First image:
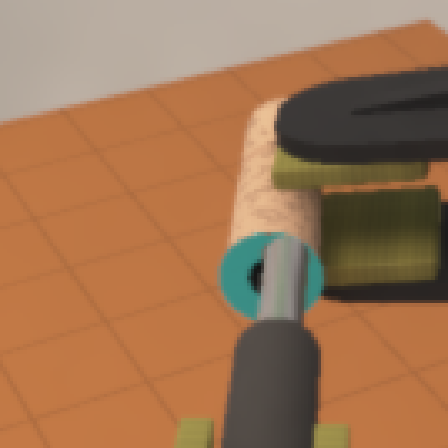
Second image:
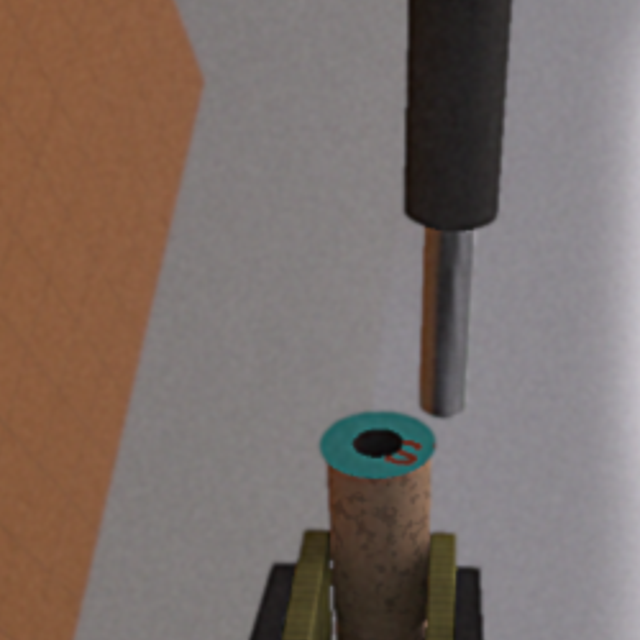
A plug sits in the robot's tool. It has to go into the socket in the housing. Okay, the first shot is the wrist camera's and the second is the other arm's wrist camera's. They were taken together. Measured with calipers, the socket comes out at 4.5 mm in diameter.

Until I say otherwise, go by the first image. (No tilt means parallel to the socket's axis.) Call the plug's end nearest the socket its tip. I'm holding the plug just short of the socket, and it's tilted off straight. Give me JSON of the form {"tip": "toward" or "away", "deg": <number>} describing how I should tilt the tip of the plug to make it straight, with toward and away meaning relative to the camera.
{"tip": "toward", "deg": 1.7}

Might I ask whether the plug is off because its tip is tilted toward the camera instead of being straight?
No

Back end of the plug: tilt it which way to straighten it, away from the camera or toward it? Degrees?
Away from the camera, 1.7°

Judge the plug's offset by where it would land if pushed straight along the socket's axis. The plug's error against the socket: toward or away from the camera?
Toward

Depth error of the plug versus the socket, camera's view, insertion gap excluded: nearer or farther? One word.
nearer

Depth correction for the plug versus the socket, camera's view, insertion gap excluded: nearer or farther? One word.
farther

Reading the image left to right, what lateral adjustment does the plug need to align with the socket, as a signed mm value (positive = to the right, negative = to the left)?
-1 mm

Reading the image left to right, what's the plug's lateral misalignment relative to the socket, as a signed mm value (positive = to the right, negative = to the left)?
+1 mm

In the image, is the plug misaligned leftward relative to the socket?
No
